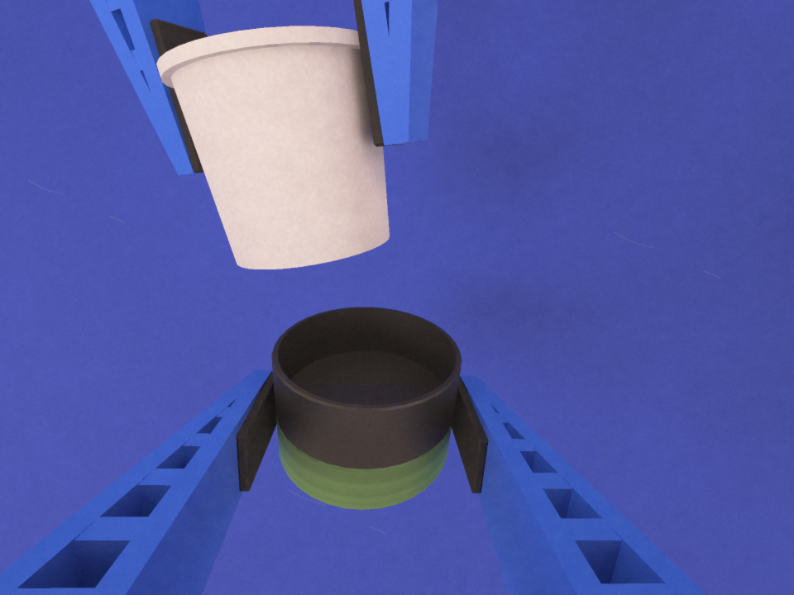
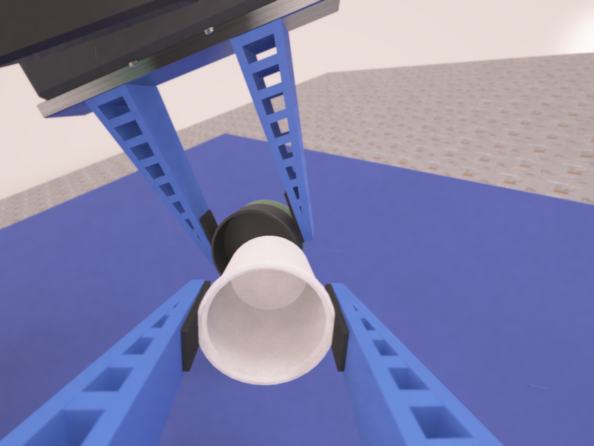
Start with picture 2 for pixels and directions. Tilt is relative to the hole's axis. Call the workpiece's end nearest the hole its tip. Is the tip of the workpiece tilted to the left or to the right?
The tip is tilted to the left.
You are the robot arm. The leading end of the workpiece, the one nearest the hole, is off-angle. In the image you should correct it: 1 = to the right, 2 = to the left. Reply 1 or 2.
1
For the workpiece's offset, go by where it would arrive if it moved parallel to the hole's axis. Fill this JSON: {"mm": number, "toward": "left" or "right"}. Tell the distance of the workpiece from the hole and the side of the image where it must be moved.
{"mm": 12.8, "toward": "left"}
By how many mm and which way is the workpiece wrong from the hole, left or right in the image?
12.8 mm right
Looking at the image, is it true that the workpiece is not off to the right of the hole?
No
